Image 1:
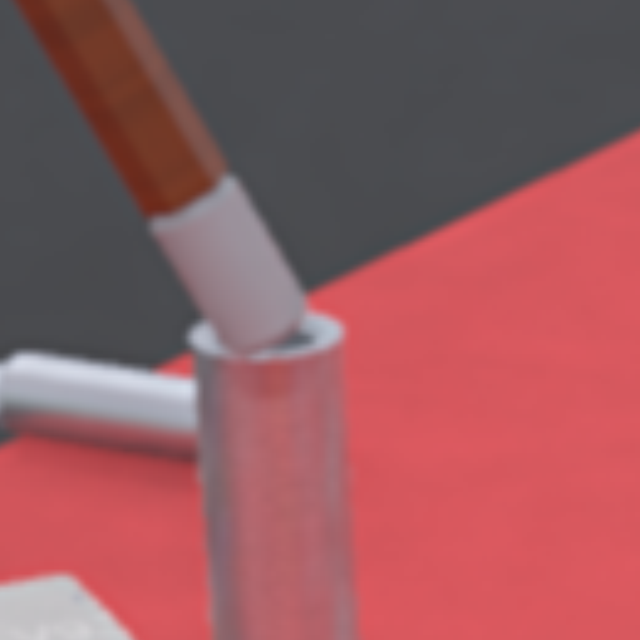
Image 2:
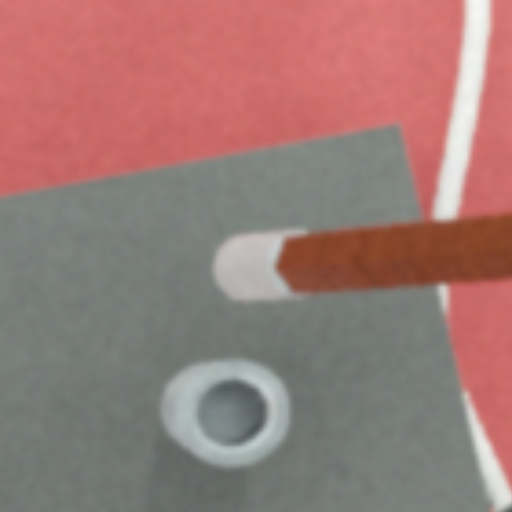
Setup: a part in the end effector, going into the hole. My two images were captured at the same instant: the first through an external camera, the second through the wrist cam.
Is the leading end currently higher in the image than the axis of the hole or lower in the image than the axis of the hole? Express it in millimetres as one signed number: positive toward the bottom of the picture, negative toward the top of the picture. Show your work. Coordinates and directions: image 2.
Leading end at (240,268), hole at (233,413)
Gap along the axis ≈ 5.6 mm
Pushed straight in, it lands at (237,270)
Its miss has a component of 142.2 px toward the top of the picture
Scale that way ≈ 8.18 px/mm
Offset = 142.2 / 8.18 = 17.4 mm
So: -17.4
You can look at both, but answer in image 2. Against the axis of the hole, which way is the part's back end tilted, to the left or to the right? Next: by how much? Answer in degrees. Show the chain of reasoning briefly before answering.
Leading end at (240,268)
50 mm back along its center line: (497,246)
If it were straight, that would be at (275,242)
The difference has a component of 228.5 px to the right
At about 10.37 px/mm, that's 228.5 / 10.37 = 22.0 mm
Its back end leans asin(22.0 / 50) = 26° that way, so its leading end points to the left
So: 26° right
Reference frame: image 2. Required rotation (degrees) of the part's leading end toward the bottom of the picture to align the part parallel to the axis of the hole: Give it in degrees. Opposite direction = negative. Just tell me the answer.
-1
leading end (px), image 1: (272,335)
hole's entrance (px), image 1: (266,333)
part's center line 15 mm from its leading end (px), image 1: (179,179)
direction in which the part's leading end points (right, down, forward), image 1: [0.43, 0.77, 0.47]
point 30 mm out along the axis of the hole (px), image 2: (251,417)
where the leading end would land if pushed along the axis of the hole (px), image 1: (276,400)
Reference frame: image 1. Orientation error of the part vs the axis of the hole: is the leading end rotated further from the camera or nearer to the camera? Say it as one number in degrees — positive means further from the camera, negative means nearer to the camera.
1
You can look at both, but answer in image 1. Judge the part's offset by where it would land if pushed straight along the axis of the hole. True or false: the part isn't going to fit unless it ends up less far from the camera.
False
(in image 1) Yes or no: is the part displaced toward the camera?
Yes
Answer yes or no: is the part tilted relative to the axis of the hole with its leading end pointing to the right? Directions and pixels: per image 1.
yes
